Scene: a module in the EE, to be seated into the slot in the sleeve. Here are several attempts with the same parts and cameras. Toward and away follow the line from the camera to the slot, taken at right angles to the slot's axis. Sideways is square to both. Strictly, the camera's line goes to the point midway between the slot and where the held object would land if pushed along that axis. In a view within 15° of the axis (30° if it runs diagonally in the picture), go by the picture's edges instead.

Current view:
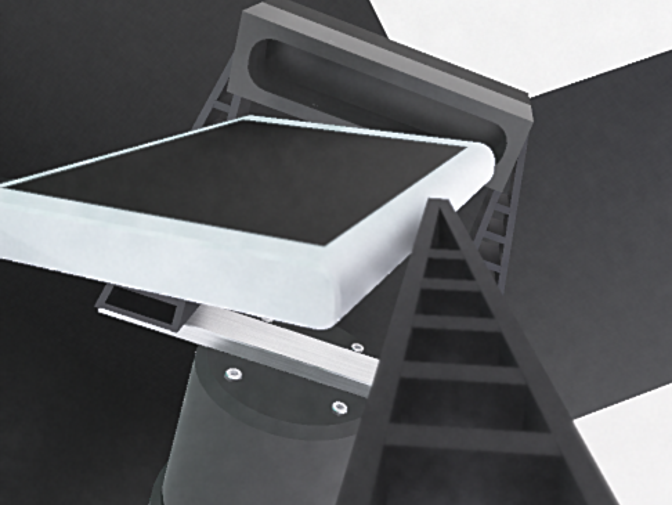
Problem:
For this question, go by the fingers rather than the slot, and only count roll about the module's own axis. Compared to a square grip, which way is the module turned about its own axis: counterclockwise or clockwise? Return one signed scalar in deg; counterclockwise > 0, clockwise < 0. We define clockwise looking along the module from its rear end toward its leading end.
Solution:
-1
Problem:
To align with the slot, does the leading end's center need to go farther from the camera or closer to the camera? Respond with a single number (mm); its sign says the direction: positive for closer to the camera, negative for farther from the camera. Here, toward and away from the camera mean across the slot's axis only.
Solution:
4.0
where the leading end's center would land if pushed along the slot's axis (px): [374, 121]
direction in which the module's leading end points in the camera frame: [0.33, -0.35, 0.88]

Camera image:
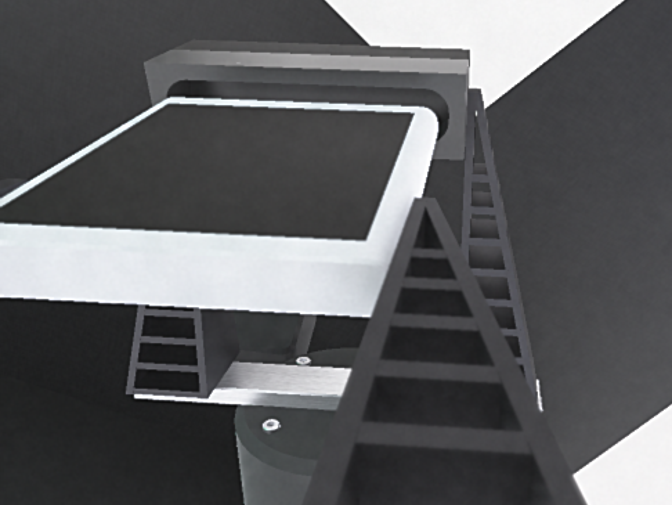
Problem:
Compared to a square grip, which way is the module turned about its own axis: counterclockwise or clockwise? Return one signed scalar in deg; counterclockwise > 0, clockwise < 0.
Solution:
0
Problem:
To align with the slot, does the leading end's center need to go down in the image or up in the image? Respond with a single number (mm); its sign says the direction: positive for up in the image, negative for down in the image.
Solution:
0.0
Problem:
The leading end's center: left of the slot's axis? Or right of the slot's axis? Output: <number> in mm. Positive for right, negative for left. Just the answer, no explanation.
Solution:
0.0
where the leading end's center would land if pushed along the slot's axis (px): [306, 112]
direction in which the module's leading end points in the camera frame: [0.07, -0.48, 0.88]

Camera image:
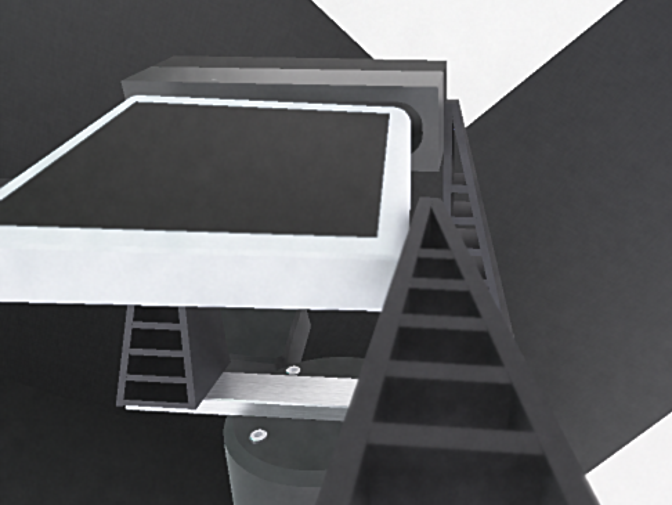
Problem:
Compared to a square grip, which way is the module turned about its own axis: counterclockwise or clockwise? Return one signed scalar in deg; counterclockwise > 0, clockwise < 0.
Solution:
-2
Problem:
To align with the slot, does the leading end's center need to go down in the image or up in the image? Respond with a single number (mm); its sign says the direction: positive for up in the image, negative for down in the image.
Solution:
-3.6
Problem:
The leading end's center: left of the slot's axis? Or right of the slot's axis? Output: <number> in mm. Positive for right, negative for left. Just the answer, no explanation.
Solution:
-0.2
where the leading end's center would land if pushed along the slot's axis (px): [279, 112]
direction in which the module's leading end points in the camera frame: [-0.05, -0.48, 0.88]

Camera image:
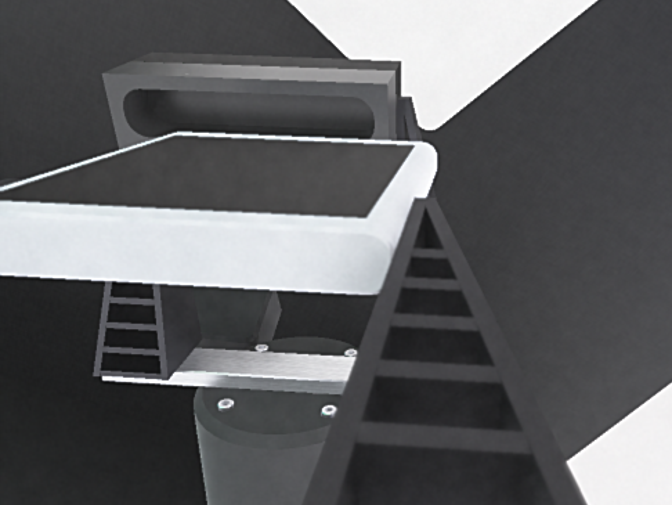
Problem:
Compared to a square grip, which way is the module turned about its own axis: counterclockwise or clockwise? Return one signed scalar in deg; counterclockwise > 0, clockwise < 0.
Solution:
0
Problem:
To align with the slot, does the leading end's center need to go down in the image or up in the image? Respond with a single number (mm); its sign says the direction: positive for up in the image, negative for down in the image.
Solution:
1.8
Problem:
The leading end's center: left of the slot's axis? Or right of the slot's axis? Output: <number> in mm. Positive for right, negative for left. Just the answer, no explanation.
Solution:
20.5
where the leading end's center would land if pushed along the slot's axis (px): [325, 125]
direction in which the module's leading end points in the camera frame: [0.06, -0.32, 0.95]

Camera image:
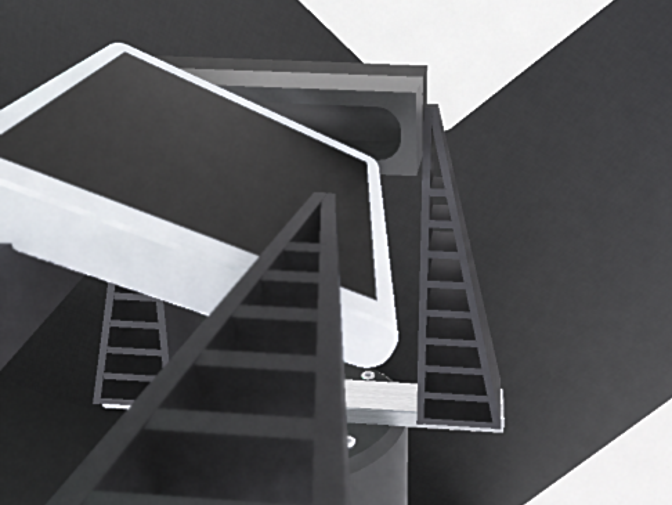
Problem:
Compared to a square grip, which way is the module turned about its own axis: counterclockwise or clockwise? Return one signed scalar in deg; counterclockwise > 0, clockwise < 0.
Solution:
-28
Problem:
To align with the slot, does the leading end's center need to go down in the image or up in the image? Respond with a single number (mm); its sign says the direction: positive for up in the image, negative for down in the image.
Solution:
-4.3
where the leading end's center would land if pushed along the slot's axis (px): [260, 111]
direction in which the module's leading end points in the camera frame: [-0.13, -0.47, 0.87]

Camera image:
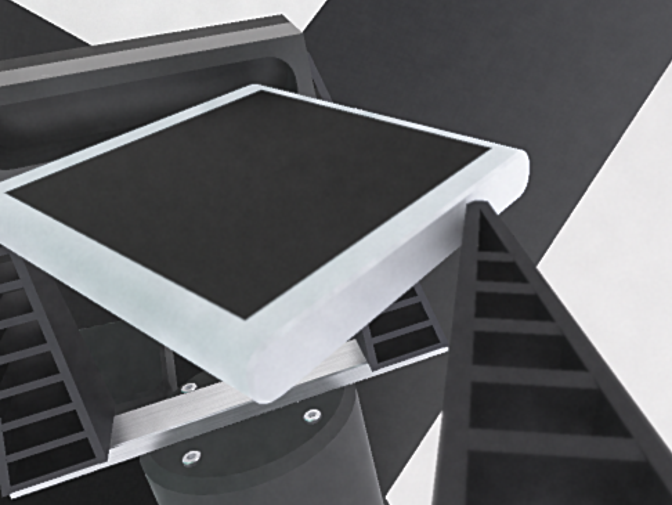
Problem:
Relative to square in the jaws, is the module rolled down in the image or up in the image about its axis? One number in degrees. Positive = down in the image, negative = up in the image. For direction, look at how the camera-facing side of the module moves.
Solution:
6
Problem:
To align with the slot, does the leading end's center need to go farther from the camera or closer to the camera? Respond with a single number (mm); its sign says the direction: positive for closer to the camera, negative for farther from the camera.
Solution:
2.9
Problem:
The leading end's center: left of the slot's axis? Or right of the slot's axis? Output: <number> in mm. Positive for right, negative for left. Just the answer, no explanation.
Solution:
0.2
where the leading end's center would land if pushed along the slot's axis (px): [143, 124]
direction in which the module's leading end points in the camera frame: [-0.82, -0.29, 0.50]

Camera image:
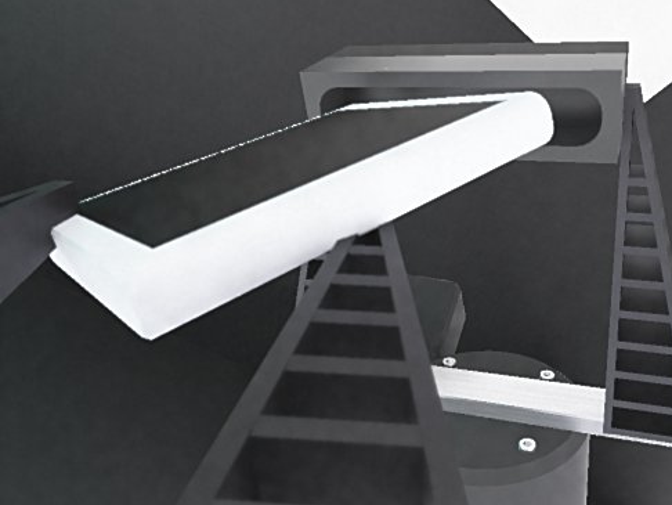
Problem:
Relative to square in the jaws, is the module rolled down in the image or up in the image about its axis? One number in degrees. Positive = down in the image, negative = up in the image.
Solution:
-21
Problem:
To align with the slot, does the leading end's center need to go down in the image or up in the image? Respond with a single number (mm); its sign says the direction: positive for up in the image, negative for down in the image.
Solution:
-5.1
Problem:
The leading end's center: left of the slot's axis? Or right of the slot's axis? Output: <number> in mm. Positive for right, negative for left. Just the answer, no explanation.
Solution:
1.5
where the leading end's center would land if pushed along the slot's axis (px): [458, 94]
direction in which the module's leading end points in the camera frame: [0.73, -0.41, 0.54]

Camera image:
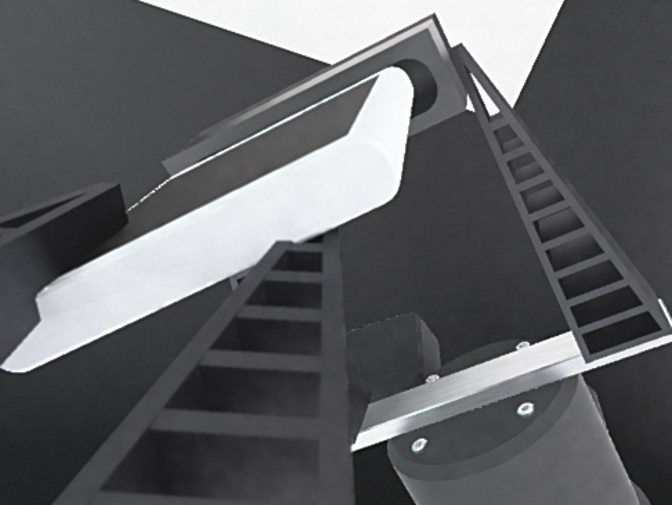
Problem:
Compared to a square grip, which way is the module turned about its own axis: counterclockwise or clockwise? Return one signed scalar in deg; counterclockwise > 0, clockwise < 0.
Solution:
27
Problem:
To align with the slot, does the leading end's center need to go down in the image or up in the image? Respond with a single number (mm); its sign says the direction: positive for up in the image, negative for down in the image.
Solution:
-1.6
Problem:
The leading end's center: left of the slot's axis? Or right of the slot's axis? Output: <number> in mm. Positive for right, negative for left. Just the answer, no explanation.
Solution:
-3.0
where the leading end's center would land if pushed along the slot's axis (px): [296, 130]
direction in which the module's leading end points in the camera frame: [-0.02, -0.39, 0.92]
